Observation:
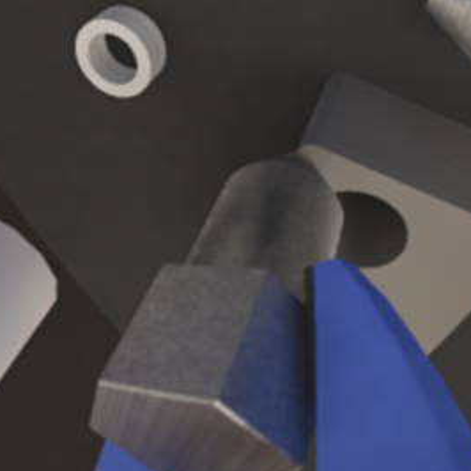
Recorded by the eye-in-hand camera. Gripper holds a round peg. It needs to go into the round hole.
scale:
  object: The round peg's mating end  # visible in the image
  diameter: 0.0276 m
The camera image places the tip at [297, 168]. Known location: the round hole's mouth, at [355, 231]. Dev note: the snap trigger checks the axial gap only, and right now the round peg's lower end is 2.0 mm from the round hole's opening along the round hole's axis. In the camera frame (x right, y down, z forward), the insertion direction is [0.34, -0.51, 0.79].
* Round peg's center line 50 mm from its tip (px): [236, 327]
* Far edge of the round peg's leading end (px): [293, 183]
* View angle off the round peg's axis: 38°
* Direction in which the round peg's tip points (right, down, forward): [0.30, -0.49, 0.82]
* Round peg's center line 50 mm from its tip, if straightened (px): [224, 329]
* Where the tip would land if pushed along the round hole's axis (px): [299, 164]

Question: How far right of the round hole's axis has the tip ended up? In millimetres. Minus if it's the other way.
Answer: -19

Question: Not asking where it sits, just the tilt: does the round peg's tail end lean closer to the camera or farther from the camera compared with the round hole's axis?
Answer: Closer

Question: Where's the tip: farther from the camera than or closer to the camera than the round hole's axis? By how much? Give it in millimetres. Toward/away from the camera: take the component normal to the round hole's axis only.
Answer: Closer, 16 mm

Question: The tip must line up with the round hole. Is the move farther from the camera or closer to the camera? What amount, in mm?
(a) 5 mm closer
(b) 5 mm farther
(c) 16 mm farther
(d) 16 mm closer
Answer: c

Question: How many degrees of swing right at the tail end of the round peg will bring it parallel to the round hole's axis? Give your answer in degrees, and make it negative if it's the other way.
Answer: -2

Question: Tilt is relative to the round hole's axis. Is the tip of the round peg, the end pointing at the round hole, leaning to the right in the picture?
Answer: No
